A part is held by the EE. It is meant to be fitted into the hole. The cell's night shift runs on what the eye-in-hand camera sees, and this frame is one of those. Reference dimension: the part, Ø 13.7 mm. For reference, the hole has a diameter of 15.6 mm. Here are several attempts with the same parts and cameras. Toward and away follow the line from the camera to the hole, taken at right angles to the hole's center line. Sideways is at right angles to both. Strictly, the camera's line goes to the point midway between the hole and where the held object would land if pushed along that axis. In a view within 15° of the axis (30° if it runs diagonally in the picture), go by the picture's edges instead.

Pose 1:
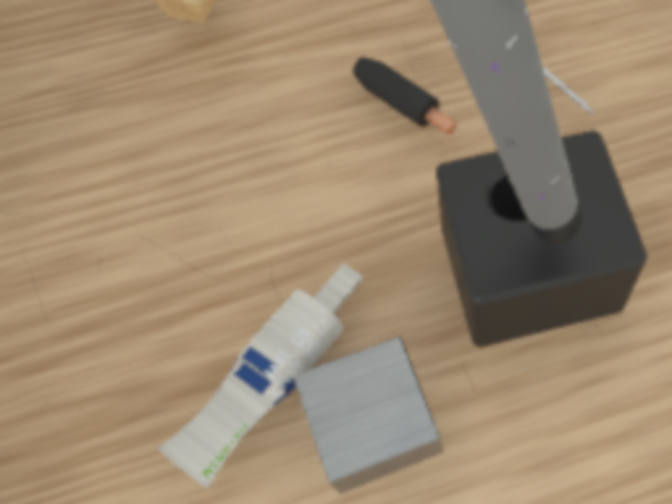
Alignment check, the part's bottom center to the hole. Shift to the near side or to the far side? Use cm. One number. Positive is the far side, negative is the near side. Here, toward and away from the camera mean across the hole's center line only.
1.31
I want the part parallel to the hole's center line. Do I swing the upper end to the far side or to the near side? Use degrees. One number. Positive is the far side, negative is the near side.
10
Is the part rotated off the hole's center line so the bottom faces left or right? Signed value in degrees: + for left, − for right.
-11
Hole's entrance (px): (516, 194)

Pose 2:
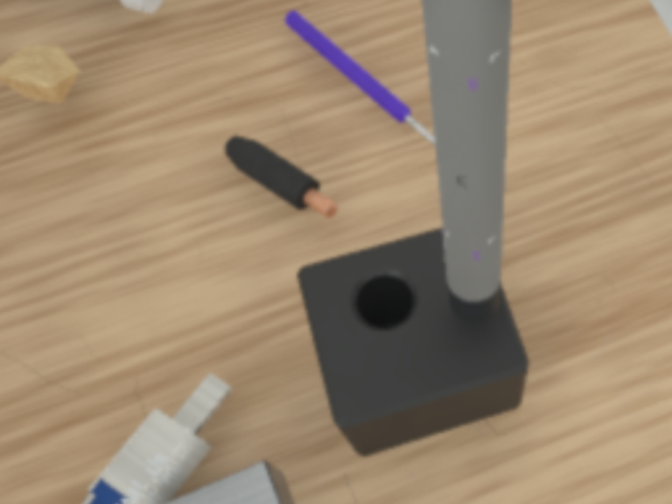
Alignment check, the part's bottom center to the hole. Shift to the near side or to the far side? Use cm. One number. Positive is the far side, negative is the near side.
0.48
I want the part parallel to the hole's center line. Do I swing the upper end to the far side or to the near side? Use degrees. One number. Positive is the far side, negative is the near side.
-4
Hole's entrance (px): (384, 299)

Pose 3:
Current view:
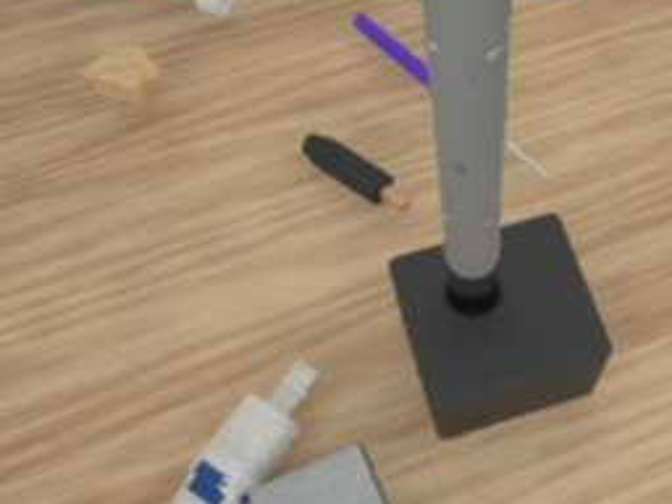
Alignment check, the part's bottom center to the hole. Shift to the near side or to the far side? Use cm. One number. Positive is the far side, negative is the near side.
0.00
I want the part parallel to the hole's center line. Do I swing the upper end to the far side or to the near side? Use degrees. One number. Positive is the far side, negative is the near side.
0
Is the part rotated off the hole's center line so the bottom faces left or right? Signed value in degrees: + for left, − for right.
0
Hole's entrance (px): (473, 288)

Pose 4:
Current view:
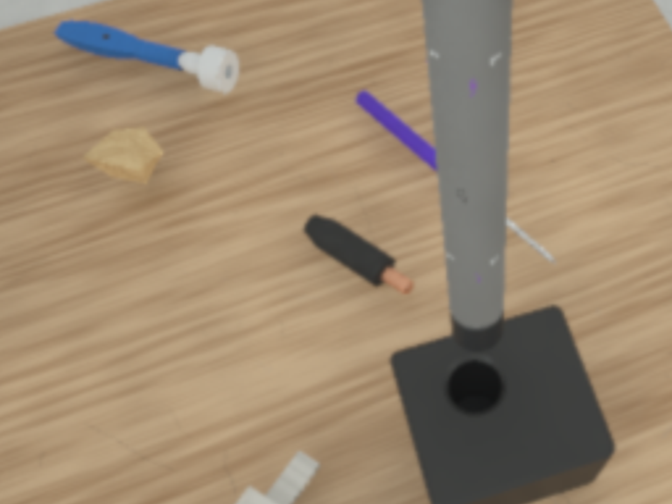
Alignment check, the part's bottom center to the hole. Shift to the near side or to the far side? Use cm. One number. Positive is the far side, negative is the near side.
-0.86
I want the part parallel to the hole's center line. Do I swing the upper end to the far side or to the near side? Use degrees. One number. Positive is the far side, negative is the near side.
-7
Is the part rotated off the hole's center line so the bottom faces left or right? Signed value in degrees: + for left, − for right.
0
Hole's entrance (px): (474, 384)

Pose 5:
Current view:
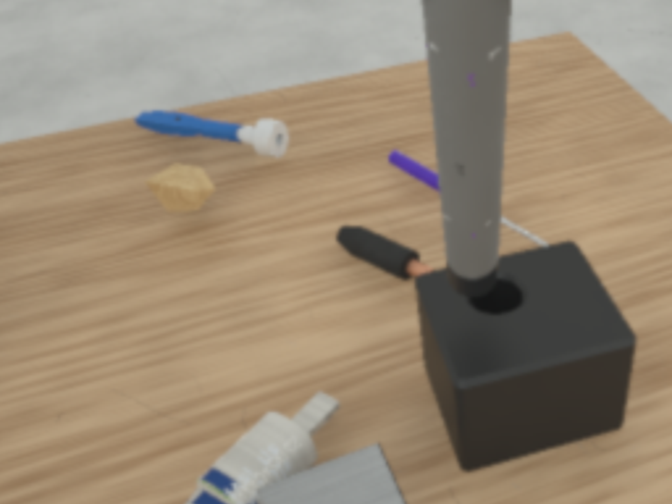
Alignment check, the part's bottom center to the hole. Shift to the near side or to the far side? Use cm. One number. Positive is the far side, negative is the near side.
0.72
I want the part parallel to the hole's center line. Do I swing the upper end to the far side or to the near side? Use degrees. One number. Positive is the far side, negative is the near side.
24
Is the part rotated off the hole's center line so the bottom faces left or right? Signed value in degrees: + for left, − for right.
1
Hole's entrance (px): (496, 292)

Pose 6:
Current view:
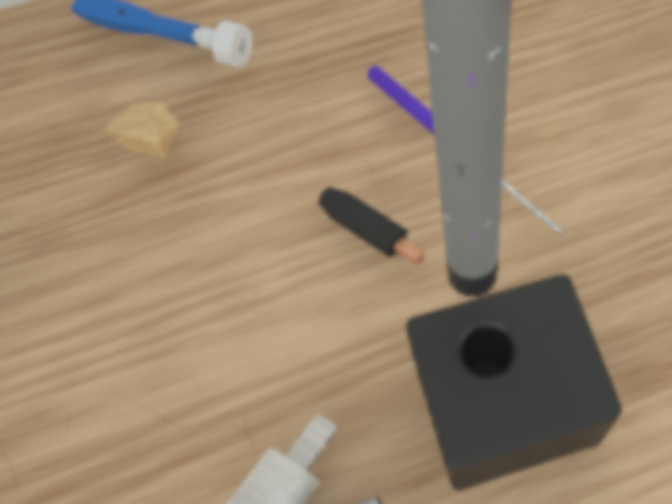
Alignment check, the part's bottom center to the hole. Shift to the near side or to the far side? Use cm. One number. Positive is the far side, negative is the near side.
-1.33
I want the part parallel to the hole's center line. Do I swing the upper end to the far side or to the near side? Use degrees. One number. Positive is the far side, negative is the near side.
0
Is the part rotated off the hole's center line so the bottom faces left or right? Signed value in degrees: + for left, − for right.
0
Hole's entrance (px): (487, 349)

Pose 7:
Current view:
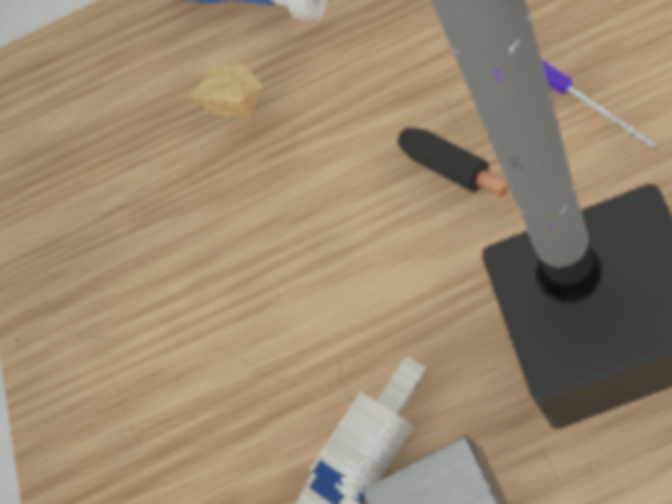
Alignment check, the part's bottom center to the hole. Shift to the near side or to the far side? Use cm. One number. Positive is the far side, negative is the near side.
-0.26
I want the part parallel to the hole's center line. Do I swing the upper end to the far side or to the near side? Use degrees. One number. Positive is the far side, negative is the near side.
-1
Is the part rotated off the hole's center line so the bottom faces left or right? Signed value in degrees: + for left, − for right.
-1
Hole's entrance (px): (568, 271)

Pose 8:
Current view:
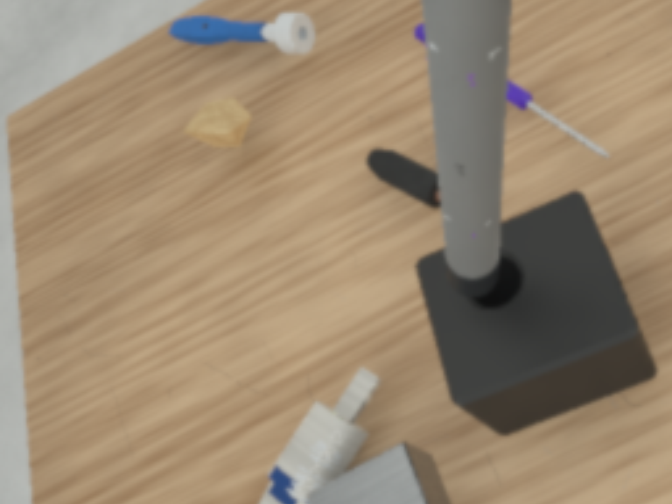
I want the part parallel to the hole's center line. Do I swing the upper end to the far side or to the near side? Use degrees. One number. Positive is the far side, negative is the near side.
12
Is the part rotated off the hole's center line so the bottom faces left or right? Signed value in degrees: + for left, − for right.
15
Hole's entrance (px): (492, 279)
